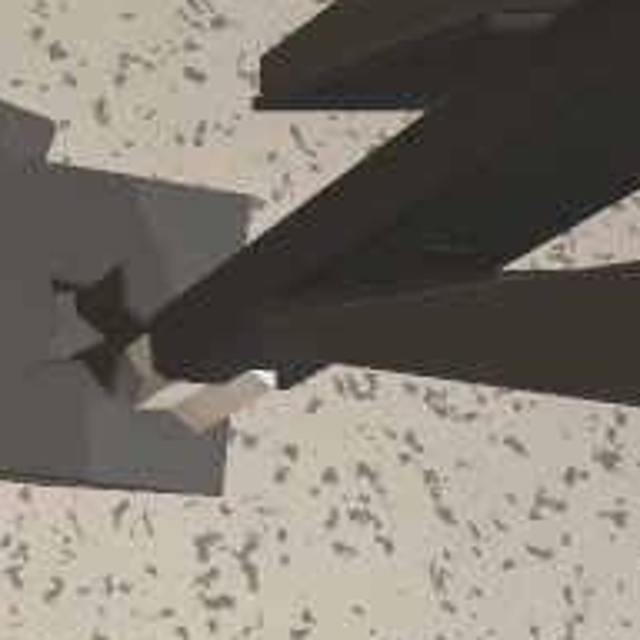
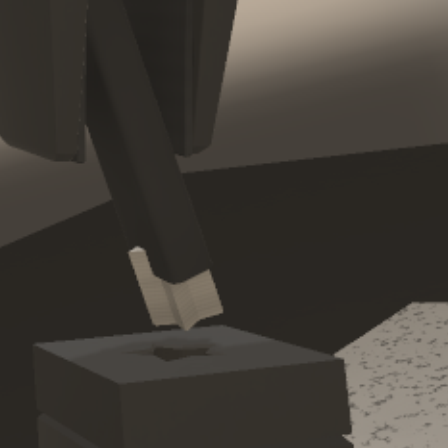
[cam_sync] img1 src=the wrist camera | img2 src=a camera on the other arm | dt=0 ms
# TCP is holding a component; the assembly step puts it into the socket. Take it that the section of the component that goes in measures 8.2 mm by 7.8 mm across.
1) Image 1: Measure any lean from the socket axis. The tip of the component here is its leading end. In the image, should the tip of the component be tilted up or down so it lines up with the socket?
up
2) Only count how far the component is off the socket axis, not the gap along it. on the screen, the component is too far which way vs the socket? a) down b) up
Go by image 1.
a
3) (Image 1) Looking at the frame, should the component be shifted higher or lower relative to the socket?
Higher
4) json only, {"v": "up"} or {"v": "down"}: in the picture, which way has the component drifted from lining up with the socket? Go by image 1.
{"v": "down"}
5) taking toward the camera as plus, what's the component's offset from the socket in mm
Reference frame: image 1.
-4 mm
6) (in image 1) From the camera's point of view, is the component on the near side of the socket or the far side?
The far side.
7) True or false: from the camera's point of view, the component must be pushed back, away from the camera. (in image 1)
False
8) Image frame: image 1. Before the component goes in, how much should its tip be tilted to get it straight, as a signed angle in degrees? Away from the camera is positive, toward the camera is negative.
-5°
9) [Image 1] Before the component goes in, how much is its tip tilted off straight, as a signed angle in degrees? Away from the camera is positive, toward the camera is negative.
+5°
